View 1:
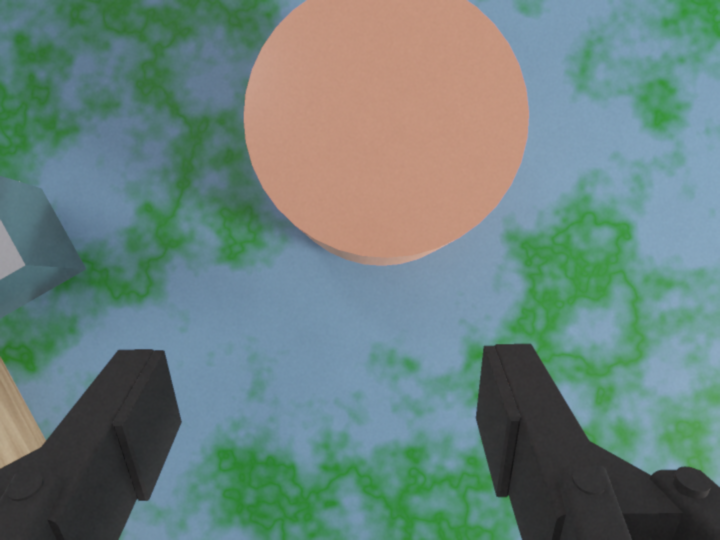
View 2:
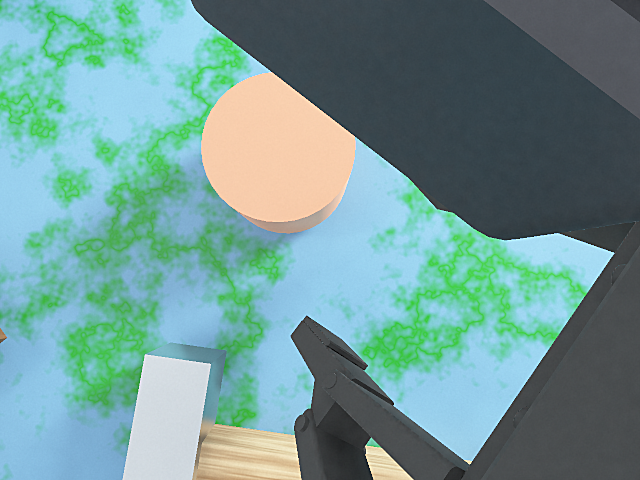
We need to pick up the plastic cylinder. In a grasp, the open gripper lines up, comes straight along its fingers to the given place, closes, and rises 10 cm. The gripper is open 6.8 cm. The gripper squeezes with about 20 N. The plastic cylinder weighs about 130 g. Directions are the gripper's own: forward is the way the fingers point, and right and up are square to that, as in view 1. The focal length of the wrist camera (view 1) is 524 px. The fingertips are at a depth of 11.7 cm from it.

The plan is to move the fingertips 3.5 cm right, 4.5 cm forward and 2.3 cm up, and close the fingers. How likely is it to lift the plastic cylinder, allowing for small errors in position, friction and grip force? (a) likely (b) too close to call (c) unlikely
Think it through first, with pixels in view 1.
Open fingertips: [333, 214] and [579, 209]
Their height above the table: 1.8 cm
Way in: a finger hits the plastic cylinder at [324, 242].
Answer: c

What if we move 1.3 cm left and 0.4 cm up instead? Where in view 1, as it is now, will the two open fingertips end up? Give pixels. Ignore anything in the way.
[111, 373] and [419, 369]
